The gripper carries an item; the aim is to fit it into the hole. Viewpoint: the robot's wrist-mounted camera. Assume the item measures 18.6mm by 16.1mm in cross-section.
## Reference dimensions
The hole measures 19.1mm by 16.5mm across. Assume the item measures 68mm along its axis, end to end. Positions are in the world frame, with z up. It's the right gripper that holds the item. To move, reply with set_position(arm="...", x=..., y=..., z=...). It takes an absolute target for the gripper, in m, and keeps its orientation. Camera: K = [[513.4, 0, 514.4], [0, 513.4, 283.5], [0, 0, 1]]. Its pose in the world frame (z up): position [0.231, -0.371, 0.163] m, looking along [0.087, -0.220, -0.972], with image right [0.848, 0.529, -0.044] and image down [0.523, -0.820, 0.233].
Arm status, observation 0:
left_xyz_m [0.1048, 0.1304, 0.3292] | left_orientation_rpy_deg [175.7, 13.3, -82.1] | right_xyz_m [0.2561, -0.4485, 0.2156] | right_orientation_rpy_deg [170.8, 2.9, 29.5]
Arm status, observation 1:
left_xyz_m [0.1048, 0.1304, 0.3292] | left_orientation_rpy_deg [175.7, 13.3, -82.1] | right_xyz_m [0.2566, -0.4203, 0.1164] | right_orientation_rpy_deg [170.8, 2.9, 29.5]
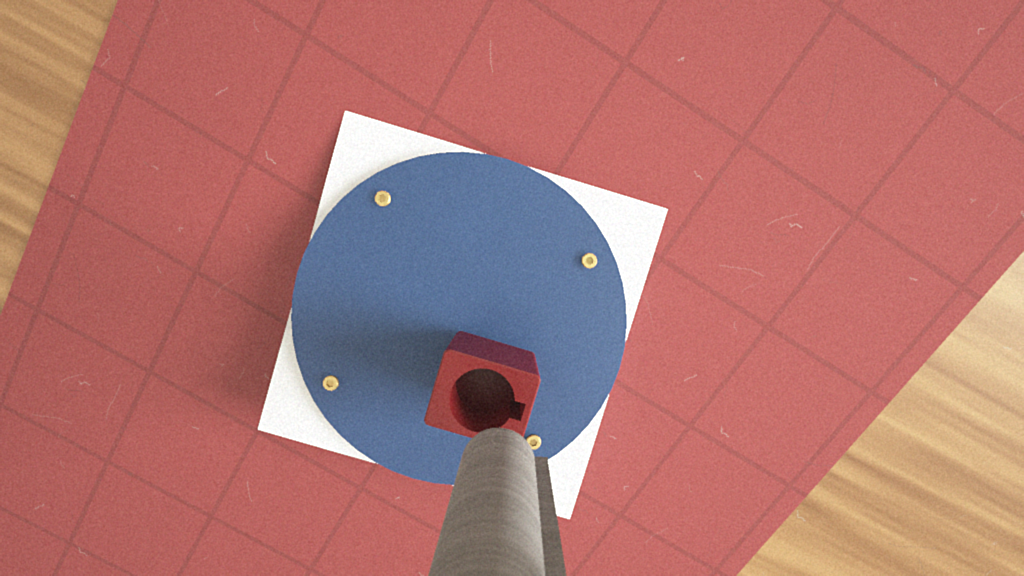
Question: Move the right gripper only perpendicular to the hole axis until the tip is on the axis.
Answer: set_position(arm="right", x=0.2483, y=-0.4156, z=0.1152)

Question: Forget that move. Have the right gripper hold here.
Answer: set_position(arm="right", x=0.2566, y=-0.4203, z=0.1164)
